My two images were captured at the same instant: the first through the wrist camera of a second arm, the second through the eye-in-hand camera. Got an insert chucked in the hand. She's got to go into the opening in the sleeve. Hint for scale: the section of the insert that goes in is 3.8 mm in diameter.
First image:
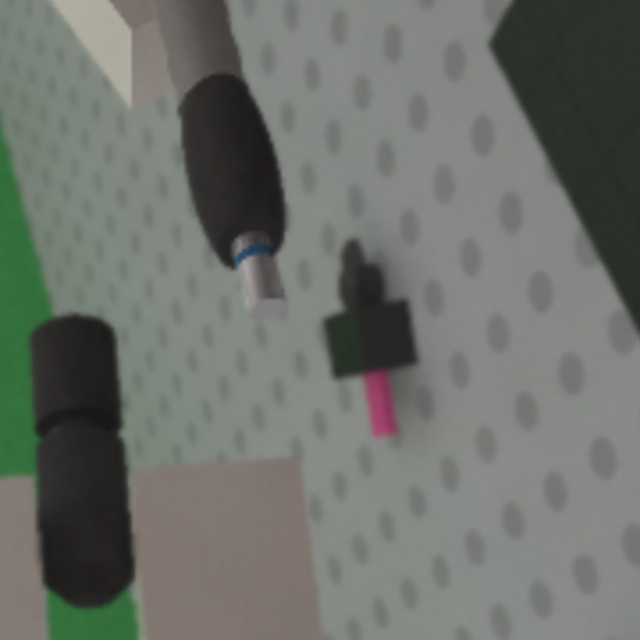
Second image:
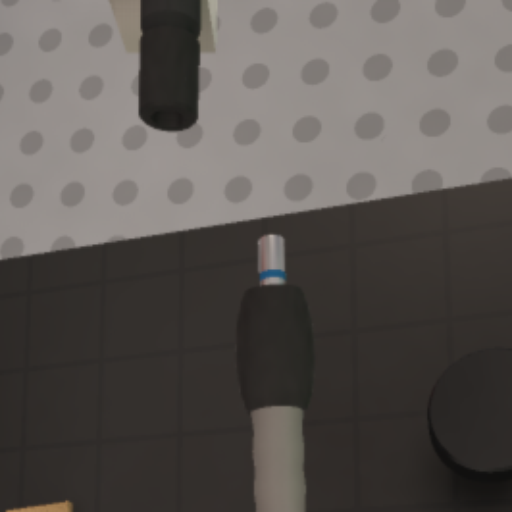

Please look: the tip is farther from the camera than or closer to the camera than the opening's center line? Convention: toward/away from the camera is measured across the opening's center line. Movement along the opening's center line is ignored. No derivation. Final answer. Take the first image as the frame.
Farther

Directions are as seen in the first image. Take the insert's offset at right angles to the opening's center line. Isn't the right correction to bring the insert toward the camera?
Yes

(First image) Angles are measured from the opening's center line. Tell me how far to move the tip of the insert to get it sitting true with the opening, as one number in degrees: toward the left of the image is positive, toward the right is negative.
6°

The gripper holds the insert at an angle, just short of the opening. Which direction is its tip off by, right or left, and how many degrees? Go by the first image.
Right, 6 degrees

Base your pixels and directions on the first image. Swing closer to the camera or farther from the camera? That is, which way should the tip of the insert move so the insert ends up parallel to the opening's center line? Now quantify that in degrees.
4° farther

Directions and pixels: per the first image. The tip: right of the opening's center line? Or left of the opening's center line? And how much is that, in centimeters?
1.7 cm right

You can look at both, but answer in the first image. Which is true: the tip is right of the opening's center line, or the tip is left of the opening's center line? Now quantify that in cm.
1.7 cm right
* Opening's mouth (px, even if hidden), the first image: (72, 333)
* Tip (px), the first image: (267, 309)
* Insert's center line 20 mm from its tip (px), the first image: (225, 145)
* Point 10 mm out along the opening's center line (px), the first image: (65, 232)
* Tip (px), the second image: (271, 240)
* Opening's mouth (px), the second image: (168, 118)
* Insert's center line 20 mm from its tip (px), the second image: (275, 375)
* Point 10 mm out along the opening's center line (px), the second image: (166, 202)
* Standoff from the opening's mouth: 0.8 cm
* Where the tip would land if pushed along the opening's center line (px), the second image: (273, 181)
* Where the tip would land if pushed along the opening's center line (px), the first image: (277, 387)

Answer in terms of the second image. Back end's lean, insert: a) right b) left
a

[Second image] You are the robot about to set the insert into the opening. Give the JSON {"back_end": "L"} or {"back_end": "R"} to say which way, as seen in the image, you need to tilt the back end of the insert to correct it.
{"back_end": "L"}
